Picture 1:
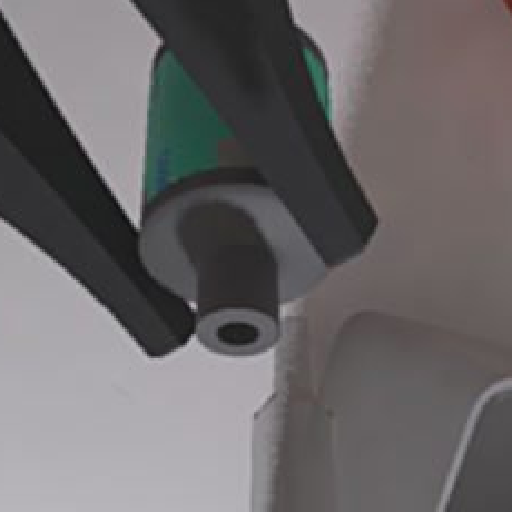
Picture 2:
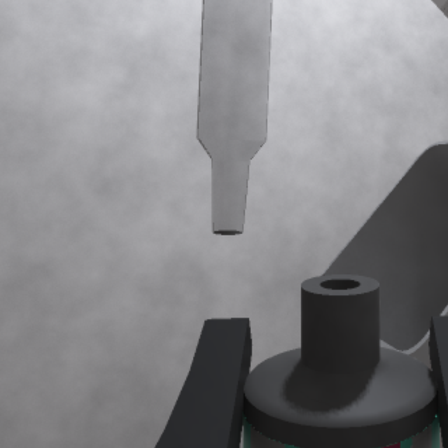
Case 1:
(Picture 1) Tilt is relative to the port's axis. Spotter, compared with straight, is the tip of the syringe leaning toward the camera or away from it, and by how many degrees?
Toward the camera, 3°
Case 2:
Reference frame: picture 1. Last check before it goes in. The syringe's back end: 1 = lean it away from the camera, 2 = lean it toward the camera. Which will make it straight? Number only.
2
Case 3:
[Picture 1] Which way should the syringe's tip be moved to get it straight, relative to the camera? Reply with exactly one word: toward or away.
away
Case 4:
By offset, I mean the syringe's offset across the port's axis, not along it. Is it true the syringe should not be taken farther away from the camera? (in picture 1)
No
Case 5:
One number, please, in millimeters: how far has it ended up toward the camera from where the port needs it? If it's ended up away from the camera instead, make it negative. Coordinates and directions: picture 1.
+15.3 mm
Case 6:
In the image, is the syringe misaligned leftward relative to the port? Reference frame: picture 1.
No
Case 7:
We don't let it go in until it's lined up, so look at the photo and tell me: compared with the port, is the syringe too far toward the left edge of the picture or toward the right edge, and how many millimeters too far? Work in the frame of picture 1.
Toward the right edge, 7.3 mm
